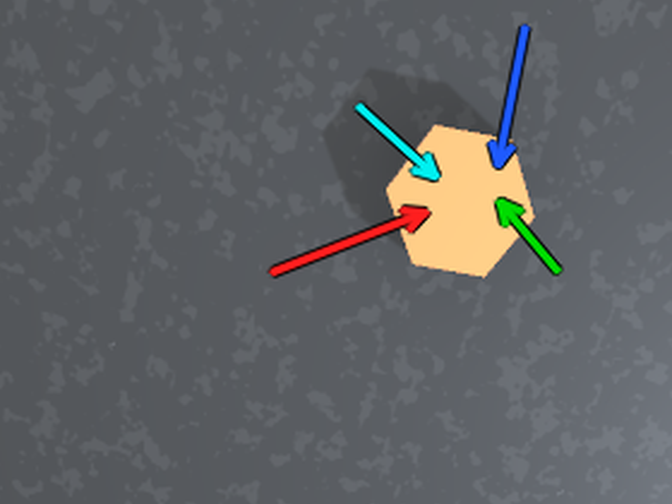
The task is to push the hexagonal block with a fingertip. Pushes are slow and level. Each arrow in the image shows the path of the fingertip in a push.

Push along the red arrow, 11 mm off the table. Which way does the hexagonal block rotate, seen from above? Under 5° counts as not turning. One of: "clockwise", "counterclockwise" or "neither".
neither
